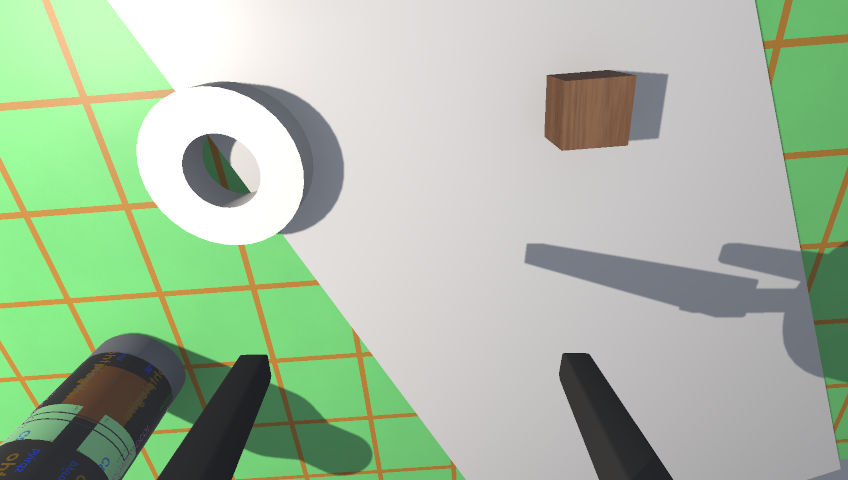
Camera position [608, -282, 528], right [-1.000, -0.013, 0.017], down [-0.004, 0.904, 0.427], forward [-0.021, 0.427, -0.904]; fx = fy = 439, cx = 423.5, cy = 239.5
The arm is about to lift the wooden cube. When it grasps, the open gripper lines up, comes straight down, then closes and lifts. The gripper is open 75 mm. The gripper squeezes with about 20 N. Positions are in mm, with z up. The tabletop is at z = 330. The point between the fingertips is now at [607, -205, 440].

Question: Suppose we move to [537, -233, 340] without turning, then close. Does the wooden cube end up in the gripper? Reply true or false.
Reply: false

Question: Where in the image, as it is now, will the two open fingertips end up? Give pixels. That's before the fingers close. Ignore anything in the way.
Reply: [492, 158] and [661, 159]

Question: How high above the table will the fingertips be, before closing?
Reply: 10 mm

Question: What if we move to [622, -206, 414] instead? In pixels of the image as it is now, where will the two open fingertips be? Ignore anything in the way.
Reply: [247, 303] and [490, 302]

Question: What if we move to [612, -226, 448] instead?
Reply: [224, 317] and [566, 316]

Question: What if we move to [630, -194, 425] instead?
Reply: [212, 359] and [466, 358]
